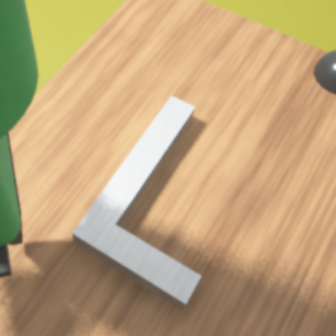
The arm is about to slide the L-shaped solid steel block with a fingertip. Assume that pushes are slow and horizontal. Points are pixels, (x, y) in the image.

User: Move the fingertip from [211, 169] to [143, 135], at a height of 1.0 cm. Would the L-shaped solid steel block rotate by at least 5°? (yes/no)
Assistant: yes
